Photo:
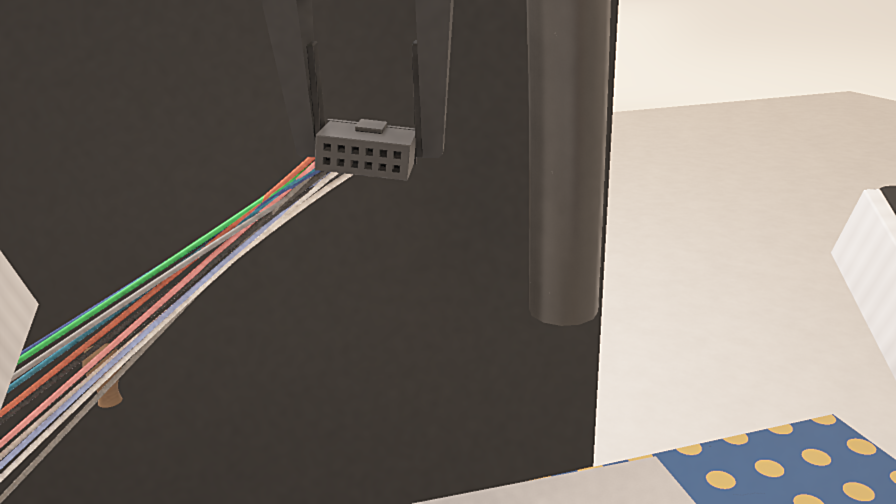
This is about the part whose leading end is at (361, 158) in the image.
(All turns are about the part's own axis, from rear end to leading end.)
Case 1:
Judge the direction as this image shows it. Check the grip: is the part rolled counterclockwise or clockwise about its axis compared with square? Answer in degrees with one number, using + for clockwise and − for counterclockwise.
+6
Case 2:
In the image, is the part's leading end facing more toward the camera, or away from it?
Toward
